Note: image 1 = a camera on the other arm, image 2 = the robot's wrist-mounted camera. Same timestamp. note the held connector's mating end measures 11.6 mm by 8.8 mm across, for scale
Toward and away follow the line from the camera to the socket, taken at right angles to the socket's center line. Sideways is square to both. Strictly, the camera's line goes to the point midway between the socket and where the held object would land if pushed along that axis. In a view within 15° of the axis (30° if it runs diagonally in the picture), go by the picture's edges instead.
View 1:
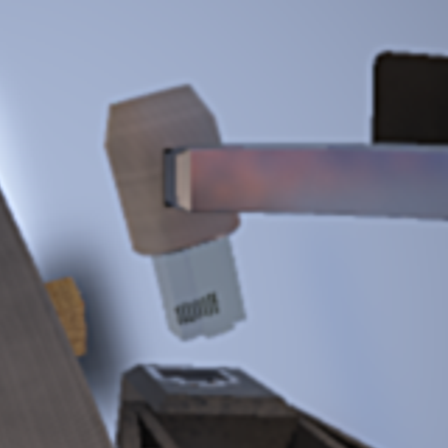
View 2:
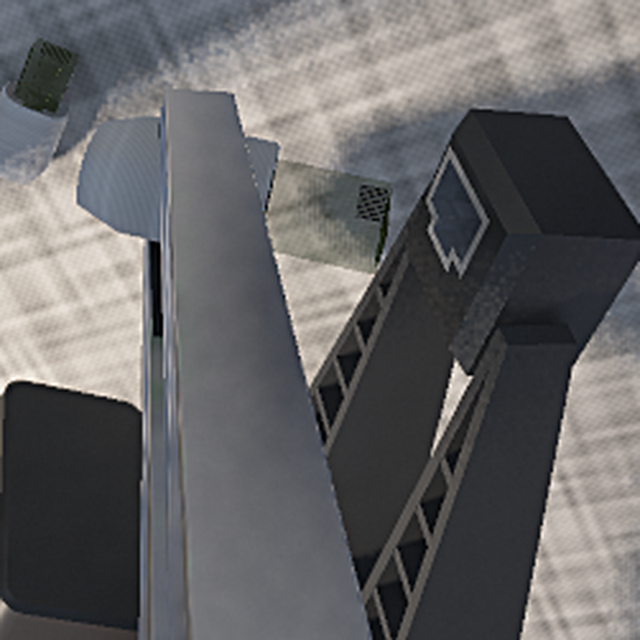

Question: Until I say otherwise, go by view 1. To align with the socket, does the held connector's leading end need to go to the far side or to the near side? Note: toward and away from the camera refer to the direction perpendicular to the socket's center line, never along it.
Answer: far side

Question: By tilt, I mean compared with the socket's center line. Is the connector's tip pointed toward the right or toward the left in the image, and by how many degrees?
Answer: Toward the right, 17.1°

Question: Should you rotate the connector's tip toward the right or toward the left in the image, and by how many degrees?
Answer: Toward the left, 17.1°

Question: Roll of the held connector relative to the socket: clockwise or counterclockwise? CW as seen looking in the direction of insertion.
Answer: counterclockwise

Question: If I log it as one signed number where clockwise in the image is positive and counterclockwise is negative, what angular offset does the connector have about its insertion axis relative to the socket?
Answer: -5.0°

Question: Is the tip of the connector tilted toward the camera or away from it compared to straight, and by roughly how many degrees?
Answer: Away from the camera, 12.0°

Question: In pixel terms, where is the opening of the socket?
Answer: (191, 374)

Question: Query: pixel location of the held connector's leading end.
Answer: (207, 326)

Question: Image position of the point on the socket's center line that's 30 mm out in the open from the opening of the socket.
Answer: (207, 197)

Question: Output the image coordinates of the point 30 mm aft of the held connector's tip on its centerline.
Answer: (164, 148)

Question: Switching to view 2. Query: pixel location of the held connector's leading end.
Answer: (384, 228)

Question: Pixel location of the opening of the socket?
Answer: (455, 210)

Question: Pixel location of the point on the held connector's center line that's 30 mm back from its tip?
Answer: (154, 177)

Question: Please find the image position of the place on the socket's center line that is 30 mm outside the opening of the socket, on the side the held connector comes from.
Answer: (227, 195)

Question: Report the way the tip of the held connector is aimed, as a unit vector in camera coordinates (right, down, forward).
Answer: [0.96, 0.21, -0.17]

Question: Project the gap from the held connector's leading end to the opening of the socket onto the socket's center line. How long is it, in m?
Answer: 0.009 m

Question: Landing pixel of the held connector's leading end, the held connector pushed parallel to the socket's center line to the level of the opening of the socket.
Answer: (449, 232)

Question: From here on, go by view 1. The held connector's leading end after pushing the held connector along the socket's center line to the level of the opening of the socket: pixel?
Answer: (201, 378)
